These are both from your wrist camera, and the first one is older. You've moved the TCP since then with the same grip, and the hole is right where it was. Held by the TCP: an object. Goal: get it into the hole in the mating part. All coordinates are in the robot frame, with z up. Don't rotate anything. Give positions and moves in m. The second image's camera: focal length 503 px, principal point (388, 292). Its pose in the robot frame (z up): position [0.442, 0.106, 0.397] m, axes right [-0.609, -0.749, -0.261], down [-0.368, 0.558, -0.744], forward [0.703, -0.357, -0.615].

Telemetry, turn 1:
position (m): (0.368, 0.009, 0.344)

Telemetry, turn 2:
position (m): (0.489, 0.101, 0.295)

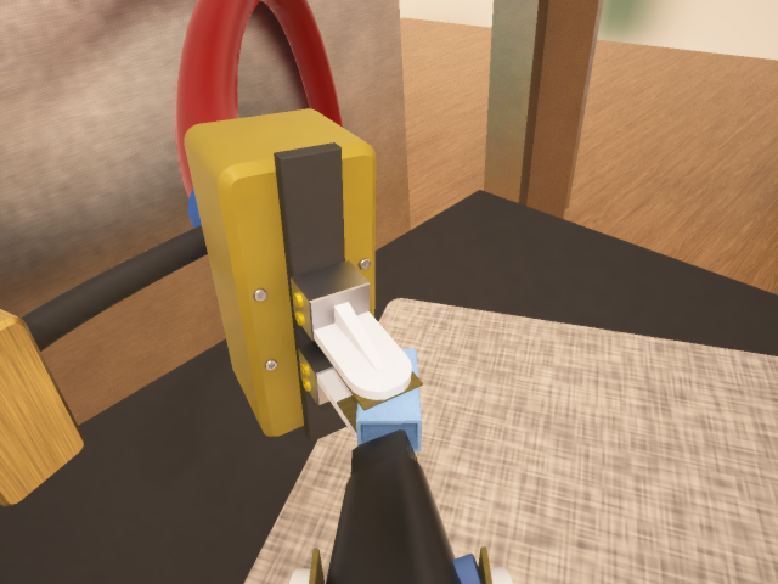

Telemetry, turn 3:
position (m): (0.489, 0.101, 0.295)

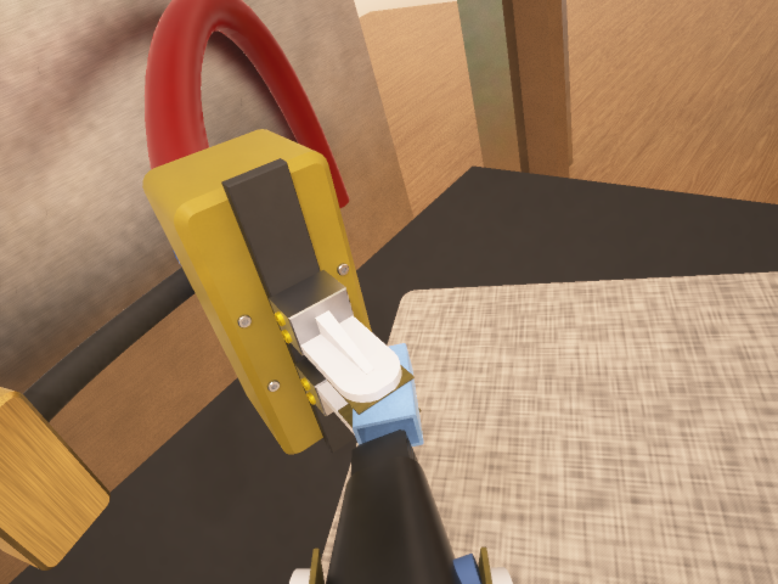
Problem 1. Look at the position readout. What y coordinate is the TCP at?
0.101

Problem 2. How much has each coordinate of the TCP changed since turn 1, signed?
(0.121, 0.092, -0.049)
